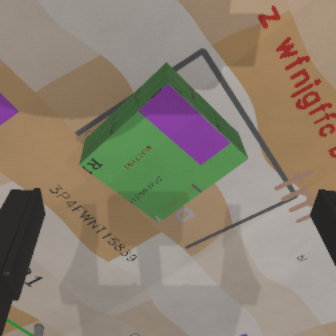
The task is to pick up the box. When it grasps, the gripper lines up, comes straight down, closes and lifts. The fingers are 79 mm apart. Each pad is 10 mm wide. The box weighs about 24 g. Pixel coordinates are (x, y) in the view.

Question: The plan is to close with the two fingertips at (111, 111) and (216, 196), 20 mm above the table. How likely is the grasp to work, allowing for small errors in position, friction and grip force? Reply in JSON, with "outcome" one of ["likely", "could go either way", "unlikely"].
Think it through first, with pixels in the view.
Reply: Way in: clear.
The fingers overlap it by 5 mm from their tips.
Width at the pads: 59 mm
Once gripped, the pads press on it head-on.
Weight: about 24 g
Center of mass: (162, 148), 2 mm horizontally from the middle of where it's gripped
The pads can hold that.
Answer: {"outcome": "likely"}
